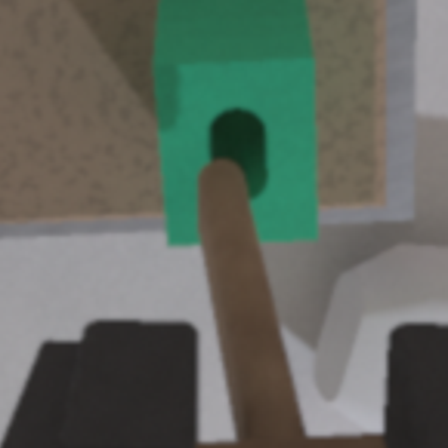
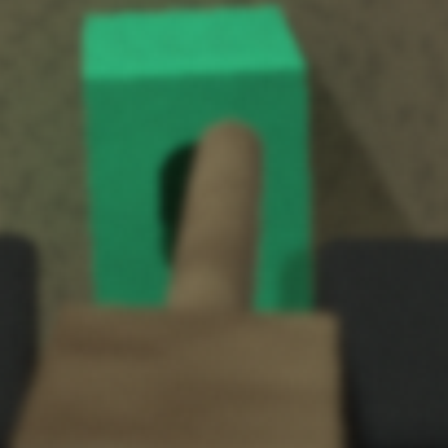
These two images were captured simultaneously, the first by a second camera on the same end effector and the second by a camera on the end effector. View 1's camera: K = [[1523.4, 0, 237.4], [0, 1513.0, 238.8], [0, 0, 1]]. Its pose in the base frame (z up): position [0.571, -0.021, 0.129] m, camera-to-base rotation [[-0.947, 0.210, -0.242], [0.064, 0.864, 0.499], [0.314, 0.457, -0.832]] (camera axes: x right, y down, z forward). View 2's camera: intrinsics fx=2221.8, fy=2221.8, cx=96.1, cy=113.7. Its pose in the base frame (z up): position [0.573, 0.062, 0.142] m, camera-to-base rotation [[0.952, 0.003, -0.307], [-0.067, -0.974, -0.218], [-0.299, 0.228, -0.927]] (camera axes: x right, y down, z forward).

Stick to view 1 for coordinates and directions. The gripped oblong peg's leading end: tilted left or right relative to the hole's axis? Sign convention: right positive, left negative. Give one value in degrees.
-5.4
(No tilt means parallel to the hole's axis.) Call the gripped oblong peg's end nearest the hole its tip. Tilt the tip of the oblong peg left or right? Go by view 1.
Right
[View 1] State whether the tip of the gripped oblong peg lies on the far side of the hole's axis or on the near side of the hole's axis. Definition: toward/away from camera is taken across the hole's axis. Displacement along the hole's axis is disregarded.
Far side
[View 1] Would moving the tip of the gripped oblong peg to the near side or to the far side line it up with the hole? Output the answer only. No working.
Near side
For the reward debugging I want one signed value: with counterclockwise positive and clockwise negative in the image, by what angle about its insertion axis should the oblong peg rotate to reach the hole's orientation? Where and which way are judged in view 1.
3.5°
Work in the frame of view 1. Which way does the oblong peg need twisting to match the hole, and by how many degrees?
Counterclockwise, 3.5°
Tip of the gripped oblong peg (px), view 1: (220, 201)
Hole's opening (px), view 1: (238, 155)
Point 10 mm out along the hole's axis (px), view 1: (240, 219)
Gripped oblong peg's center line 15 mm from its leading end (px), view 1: (242, 307)
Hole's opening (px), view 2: (199, 213)
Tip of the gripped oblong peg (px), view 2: (229, 186)
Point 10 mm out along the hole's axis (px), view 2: (209, 267)
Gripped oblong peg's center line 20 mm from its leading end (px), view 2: (213, 304)
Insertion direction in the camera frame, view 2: [0.00, -0.22, 0.97]
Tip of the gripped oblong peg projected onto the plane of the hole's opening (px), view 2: (226, 171)
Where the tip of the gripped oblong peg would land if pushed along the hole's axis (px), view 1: (219, 182)
